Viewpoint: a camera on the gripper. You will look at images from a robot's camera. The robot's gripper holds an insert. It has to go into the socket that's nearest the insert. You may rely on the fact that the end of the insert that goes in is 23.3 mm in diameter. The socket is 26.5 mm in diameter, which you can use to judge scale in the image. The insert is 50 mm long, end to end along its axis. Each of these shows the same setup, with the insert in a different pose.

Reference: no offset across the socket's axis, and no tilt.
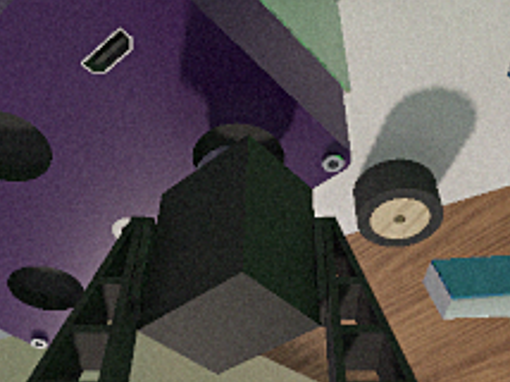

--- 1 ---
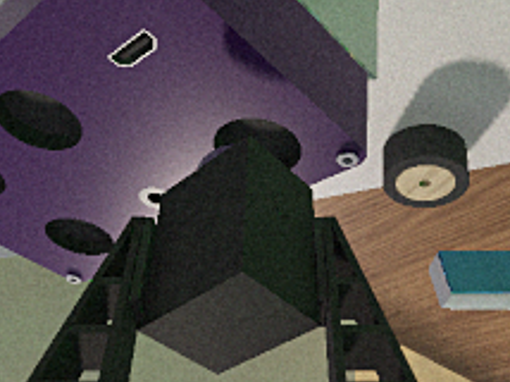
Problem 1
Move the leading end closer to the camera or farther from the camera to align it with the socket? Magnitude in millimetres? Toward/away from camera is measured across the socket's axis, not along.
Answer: 4.0 mm farther
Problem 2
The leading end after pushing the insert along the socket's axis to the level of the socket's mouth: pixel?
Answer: (244, 137)
